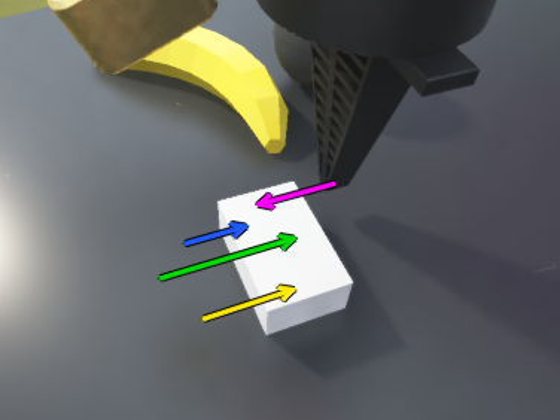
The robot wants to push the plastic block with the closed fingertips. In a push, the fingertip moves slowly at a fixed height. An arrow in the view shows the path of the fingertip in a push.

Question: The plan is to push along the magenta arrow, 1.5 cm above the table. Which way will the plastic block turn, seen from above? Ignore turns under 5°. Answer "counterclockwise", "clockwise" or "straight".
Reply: counterclockwise

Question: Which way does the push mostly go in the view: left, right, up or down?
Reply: left
